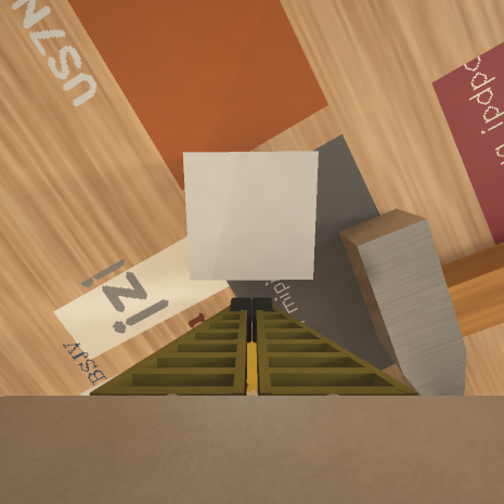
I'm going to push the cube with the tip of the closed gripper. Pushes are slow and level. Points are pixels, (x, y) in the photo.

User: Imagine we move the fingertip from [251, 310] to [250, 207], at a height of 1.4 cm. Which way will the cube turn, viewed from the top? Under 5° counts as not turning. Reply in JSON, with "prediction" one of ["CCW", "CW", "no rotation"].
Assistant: {"prediction": "no rotation"}

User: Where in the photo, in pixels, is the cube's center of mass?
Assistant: [250, 210]
